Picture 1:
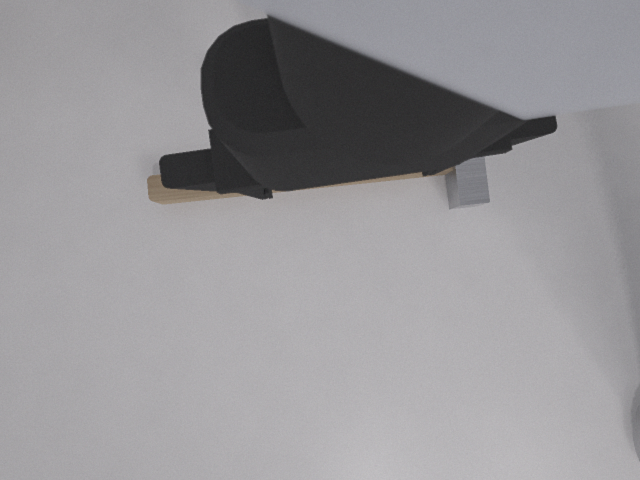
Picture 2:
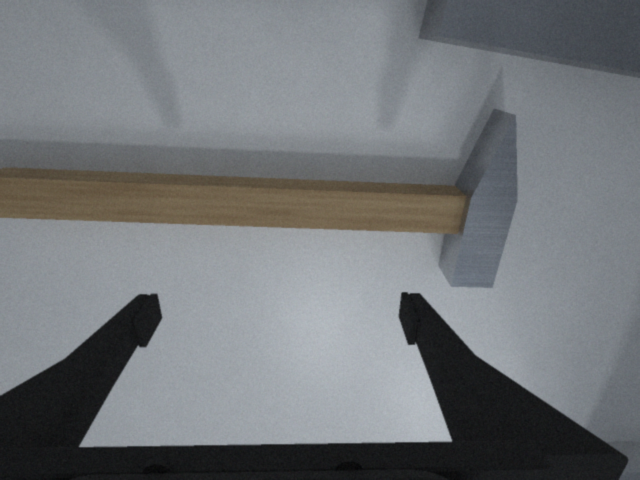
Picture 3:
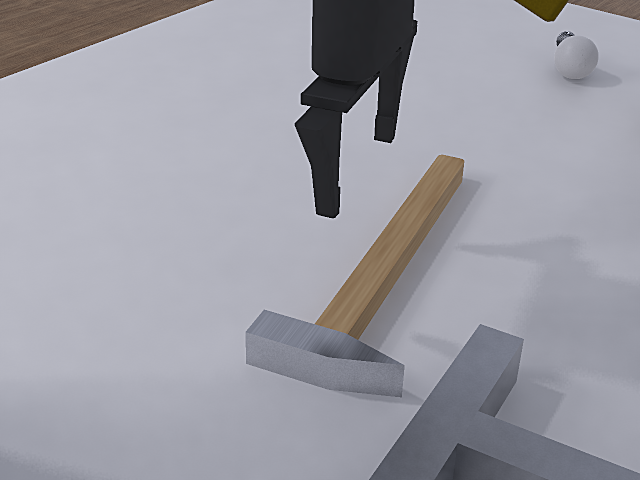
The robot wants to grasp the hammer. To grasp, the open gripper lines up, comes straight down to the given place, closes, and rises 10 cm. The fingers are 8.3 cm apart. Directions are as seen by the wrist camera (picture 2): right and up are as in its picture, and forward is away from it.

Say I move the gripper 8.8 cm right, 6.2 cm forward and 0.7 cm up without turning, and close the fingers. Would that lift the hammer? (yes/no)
yes

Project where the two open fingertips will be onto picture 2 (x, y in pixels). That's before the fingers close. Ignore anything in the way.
(385, 271) and (547, 270)

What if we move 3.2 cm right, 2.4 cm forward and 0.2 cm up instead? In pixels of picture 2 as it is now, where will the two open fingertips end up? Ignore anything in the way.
(264, 290) and (465, 289)

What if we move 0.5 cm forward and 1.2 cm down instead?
(166, 336) and (396, 334)

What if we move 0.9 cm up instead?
(160, 280) and (399, 279)

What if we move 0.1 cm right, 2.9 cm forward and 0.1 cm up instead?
(190, 292) and (387, 291)
